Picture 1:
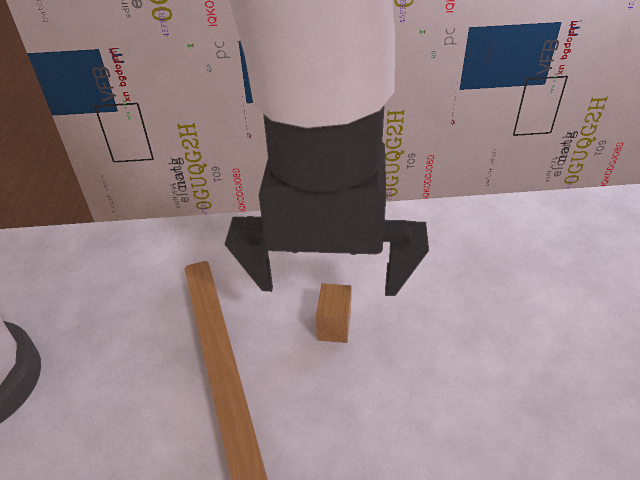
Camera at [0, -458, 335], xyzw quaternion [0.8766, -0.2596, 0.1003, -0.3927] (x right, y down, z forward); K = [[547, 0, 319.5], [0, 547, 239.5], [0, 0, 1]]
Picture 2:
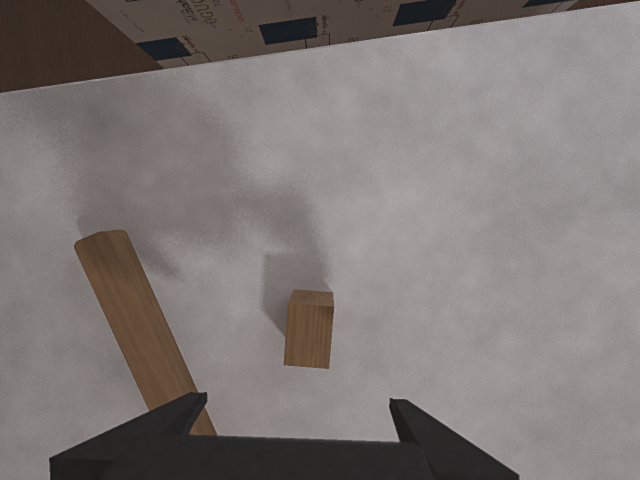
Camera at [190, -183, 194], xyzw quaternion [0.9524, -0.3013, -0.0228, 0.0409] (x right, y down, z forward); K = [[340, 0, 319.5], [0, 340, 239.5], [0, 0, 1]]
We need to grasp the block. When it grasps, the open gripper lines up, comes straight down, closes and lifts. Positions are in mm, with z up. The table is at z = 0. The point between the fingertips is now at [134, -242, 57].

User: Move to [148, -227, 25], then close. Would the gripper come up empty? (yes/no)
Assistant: no

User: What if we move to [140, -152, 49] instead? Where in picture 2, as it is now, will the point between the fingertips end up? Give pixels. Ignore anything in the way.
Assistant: [188, 215]

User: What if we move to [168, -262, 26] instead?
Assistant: [380, 359]

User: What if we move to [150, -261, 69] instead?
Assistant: [357, 434]

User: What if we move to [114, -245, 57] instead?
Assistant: [264, 429]
